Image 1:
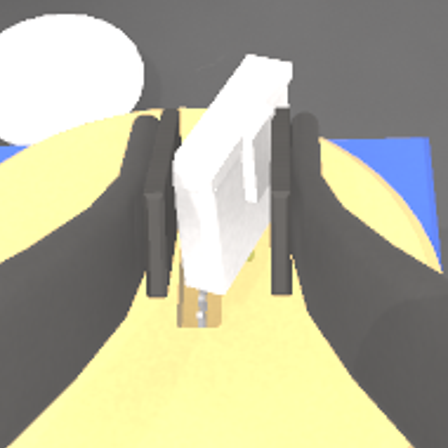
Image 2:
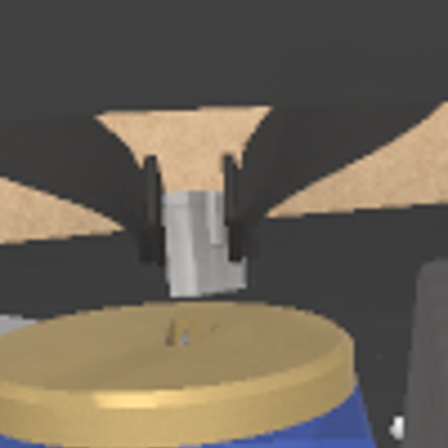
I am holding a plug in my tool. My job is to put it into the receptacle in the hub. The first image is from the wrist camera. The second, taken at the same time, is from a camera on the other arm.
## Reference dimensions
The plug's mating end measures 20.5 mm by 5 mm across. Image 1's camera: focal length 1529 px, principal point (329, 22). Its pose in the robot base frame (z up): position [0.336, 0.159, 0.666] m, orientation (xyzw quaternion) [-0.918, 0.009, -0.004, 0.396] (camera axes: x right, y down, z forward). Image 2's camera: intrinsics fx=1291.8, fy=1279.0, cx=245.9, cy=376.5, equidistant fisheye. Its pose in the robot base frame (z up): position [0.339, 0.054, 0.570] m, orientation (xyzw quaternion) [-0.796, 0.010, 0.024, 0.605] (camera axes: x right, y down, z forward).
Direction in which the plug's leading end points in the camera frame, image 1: [0.04, 0.83, 0.56]
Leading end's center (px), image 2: (209, 293)

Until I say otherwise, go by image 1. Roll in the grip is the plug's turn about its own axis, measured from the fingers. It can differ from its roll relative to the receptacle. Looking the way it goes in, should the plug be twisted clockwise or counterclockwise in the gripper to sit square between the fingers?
It should be twisted counterclockwise in the gripper.
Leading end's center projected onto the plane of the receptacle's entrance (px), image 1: (244, 271)

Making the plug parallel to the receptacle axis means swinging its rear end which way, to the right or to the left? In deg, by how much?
Right, 1°

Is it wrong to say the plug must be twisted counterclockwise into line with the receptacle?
No

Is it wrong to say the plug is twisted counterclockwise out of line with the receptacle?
Yes

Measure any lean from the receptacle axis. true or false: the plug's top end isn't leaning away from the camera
false

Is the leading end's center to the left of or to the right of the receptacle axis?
Right

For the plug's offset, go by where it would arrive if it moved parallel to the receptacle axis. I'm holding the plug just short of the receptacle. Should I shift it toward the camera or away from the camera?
I should shift it away from the camera.

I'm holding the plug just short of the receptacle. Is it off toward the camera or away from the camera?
It's off toward the camera.
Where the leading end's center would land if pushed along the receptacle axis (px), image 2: (211, 333)
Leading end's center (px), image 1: (241, 233)
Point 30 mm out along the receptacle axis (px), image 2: (172, 162)
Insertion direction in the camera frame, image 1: [0.00, 0.73, 0.69]
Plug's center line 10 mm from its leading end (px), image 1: (235, 167)
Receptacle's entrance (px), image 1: (201, 256)
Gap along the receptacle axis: 7.2 mm
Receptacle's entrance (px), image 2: (182, 331)

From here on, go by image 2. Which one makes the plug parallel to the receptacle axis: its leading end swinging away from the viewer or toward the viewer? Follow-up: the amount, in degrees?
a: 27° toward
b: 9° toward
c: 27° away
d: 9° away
d

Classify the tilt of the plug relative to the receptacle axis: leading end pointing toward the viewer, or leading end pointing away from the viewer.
Toward

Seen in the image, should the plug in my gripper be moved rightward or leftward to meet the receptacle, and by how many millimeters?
Leftward, 5.0 mm

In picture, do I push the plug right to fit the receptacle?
No
